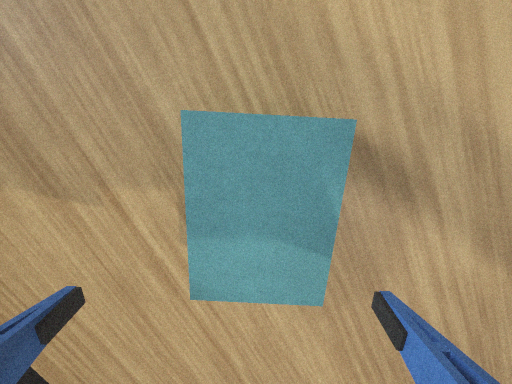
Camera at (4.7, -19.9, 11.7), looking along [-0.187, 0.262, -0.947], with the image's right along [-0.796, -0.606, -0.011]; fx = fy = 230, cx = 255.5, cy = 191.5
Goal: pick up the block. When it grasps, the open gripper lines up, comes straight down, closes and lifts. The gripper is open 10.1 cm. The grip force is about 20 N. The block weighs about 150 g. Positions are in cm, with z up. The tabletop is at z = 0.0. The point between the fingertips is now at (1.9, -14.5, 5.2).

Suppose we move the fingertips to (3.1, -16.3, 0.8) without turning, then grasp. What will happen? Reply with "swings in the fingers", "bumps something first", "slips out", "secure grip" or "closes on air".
secure grip

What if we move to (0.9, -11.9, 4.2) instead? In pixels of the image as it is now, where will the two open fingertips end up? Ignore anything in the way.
(100, 325) and (334, 329)

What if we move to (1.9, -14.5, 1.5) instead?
(137, 239) and (337, 242)

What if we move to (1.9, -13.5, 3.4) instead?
(104, 277) and (336, 281)

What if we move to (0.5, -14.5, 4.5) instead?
(130, 297) and (387, 301)

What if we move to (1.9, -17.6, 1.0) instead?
(172, 189) and (379, 192)

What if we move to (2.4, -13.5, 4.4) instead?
(78, 288) and (336, 292)
